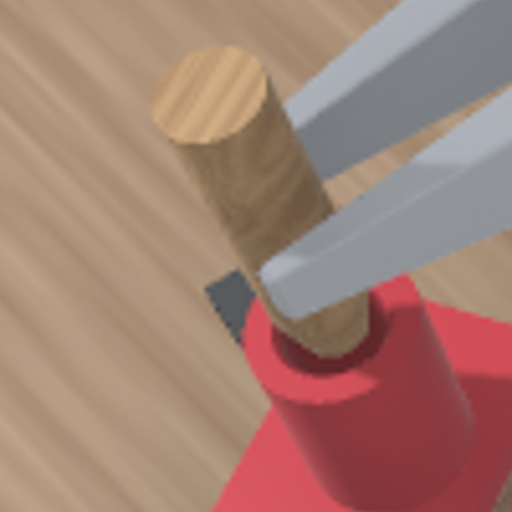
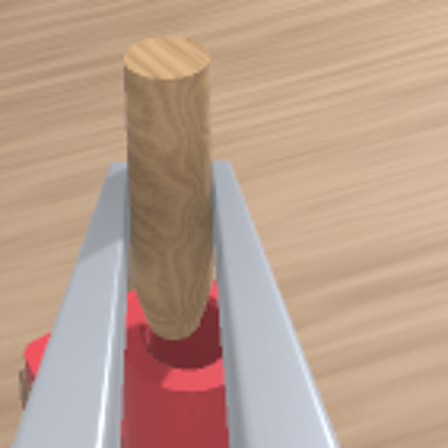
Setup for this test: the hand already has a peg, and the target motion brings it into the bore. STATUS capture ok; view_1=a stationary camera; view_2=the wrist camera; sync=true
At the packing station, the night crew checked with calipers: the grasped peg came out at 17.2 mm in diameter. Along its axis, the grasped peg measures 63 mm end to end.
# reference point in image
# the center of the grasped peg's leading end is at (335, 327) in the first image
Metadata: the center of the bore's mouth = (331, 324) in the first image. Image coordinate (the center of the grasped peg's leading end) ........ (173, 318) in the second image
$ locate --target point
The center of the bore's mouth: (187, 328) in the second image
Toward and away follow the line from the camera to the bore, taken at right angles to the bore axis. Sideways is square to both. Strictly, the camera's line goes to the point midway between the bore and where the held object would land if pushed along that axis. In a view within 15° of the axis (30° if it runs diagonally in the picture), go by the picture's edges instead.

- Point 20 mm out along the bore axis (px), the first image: (296, 256)
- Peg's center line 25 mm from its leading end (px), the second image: (171, 219)
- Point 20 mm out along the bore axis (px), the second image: (186, 251)
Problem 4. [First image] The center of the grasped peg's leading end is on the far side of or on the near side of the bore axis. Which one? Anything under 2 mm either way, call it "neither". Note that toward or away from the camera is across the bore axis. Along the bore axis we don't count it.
Near side
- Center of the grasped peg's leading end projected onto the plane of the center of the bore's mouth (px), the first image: (340, 336)
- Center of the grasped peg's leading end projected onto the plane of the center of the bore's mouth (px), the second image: (173, 328)
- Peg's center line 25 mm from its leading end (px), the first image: (289, 242)
